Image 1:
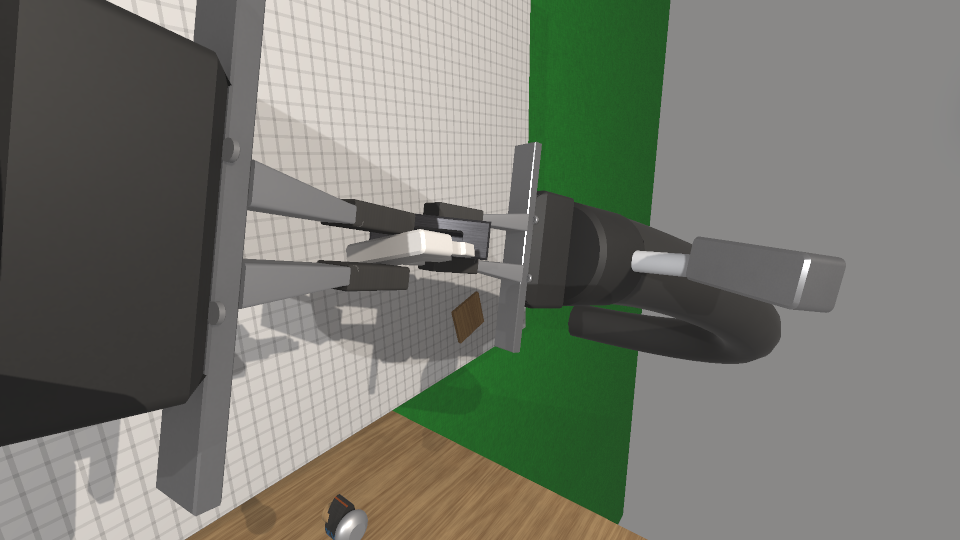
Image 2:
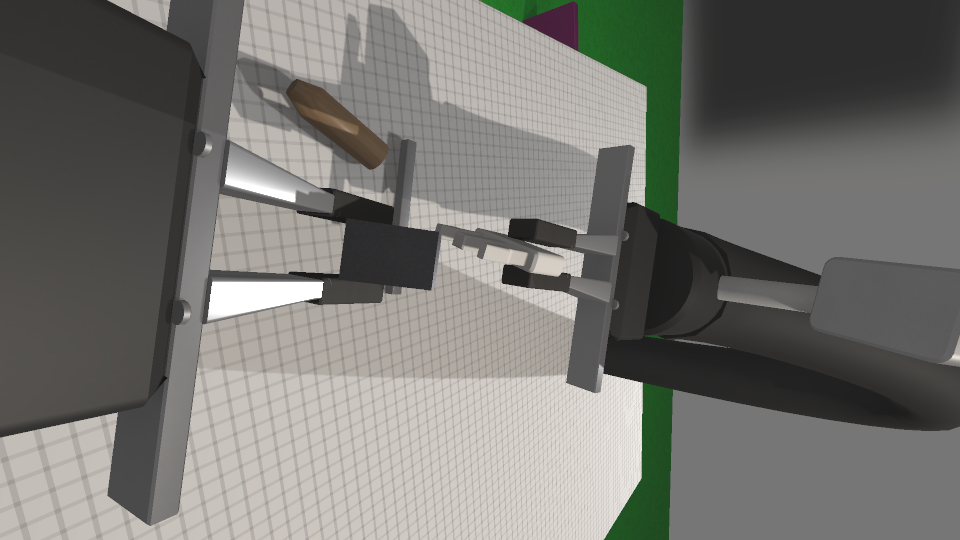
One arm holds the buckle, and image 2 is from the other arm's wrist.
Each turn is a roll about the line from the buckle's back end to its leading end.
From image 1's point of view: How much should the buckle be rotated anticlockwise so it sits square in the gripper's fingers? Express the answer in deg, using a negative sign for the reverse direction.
-13.2
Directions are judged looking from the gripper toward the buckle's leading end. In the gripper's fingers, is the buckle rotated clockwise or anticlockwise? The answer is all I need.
Anticlockwise
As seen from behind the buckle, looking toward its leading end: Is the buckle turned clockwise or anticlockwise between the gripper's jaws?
Anticlockwise
